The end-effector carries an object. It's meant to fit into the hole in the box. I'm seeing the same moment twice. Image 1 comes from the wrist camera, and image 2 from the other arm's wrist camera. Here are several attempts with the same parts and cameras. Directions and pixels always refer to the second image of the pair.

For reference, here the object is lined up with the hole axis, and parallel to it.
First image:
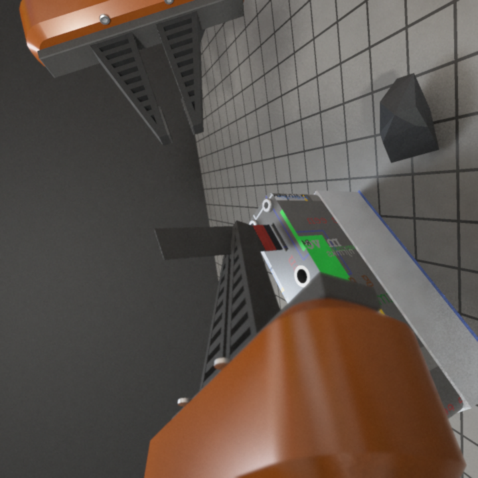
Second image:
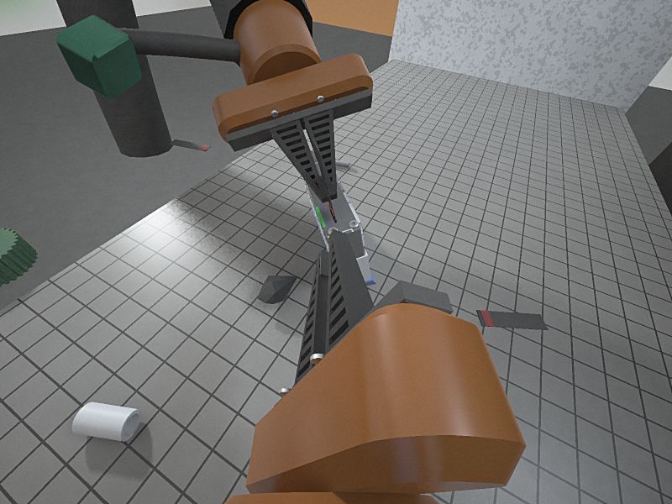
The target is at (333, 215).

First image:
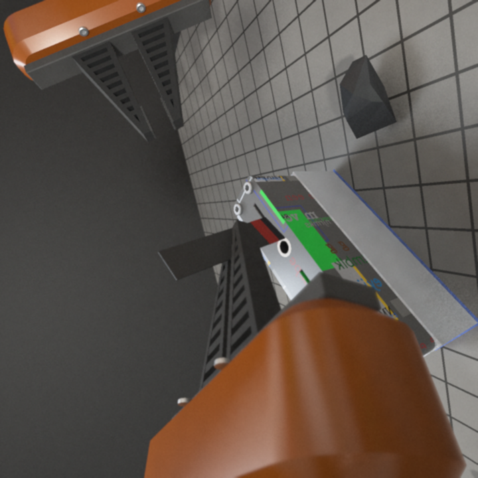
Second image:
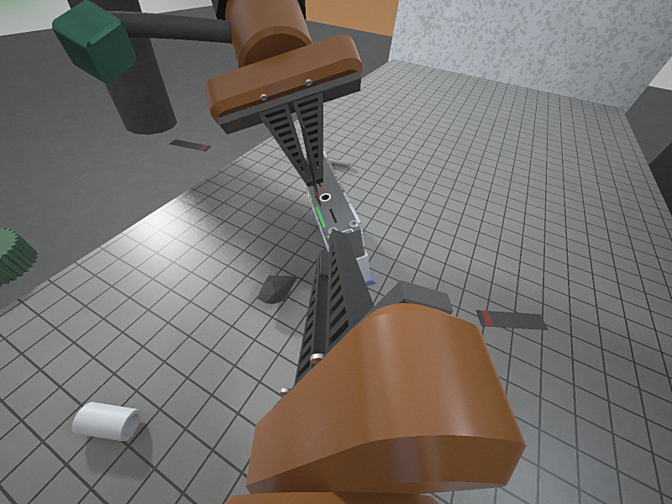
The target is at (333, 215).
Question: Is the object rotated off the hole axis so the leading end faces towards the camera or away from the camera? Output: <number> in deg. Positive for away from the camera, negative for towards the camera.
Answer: -8
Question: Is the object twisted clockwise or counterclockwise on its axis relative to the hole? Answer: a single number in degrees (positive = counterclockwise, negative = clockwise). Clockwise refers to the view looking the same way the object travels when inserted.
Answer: 3
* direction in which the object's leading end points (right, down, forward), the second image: [0.14, 0.72, 0.68]

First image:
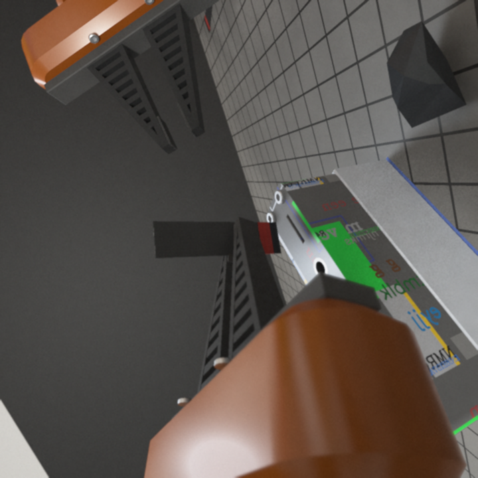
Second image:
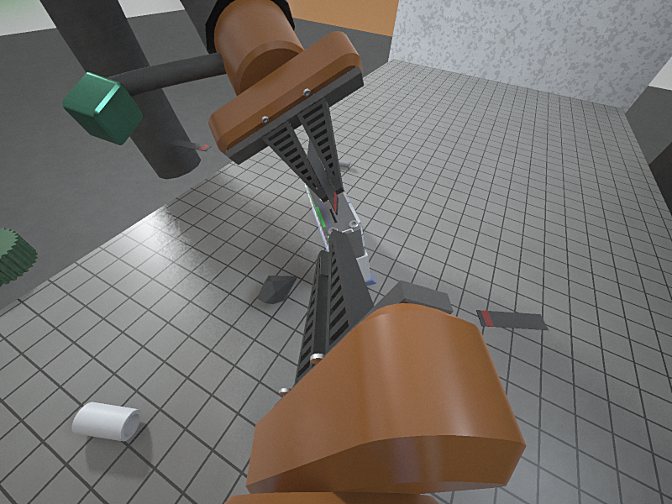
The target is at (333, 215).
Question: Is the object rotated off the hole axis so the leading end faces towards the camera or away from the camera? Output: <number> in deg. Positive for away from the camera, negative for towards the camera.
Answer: 9
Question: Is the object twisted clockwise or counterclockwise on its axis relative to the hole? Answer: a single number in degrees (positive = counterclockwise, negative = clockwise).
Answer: -22
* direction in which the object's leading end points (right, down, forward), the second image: [0.30, 0.44, 0.85]

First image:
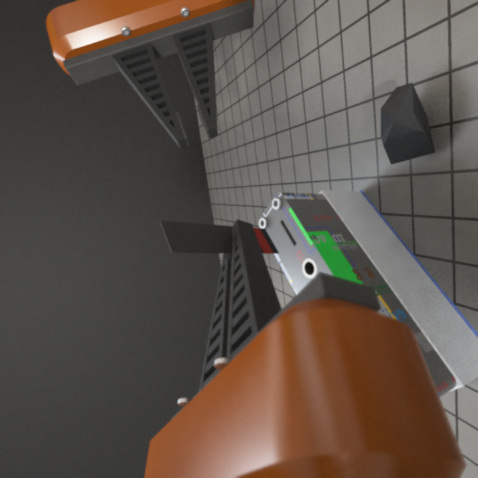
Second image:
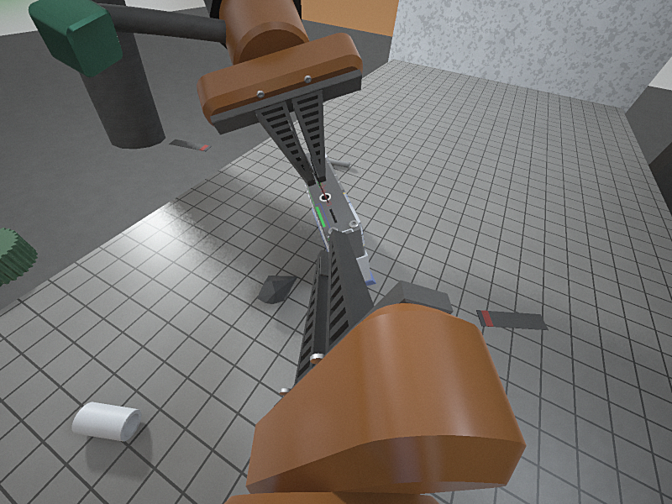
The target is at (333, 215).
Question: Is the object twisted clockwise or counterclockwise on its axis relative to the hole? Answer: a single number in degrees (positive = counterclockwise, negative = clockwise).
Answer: 0
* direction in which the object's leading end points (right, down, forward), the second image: [0.34, 0.56, 0.76]

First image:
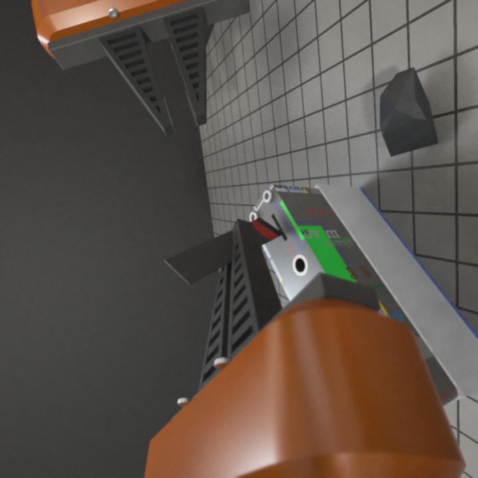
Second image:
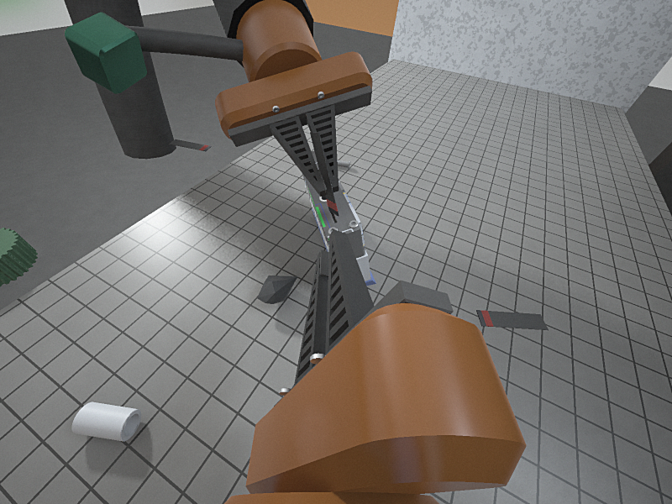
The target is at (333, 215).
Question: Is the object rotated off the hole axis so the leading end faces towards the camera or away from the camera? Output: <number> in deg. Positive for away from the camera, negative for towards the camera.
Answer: -21
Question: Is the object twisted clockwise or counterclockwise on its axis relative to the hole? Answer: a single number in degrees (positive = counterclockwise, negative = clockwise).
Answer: 14
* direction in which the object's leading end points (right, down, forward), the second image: [0.22, 0.83, 0.50]

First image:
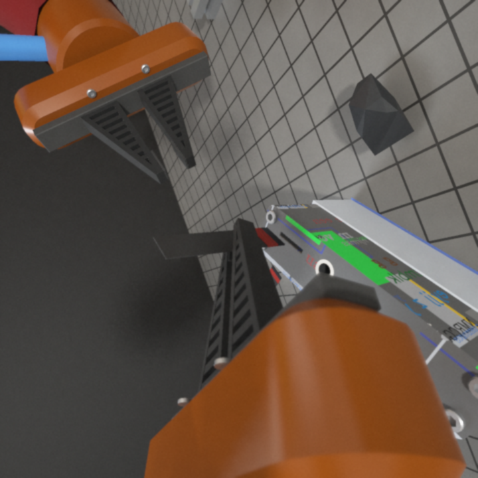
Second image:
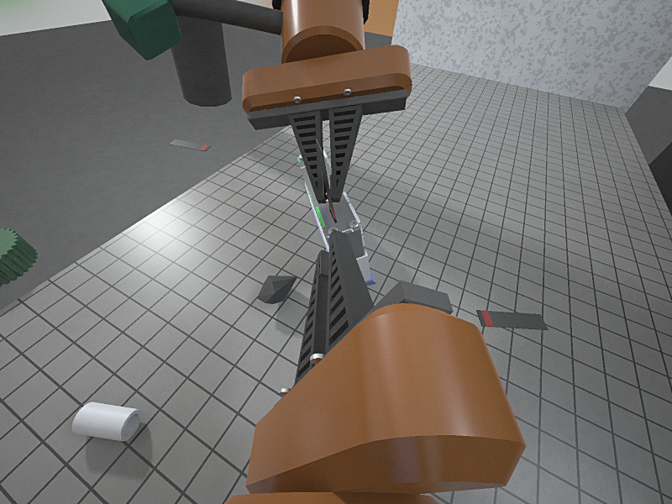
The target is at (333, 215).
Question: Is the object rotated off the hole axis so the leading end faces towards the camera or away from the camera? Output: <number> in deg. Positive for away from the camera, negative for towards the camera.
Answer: 2
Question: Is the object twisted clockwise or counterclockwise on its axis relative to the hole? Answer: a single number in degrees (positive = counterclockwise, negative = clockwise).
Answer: 0
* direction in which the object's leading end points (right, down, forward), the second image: [0.14, 0.58, 0.80]
